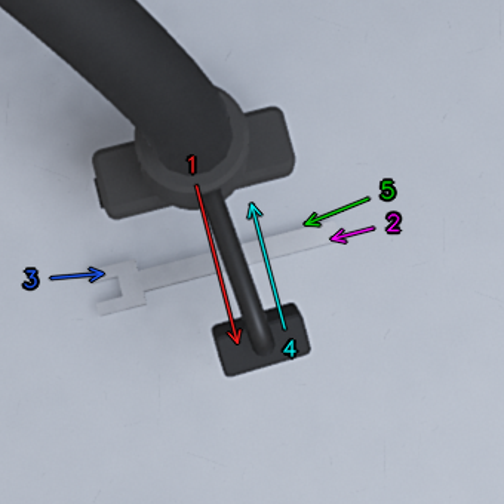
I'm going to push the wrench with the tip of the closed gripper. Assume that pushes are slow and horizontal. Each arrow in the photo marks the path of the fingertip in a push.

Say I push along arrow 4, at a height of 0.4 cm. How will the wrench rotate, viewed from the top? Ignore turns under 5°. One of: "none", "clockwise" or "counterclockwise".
counterclockwise

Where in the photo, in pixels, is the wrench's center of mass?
(205, 265)

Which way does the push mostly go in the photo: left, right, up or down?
up

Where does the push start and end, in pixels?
From (284, 329) to (251, 204)
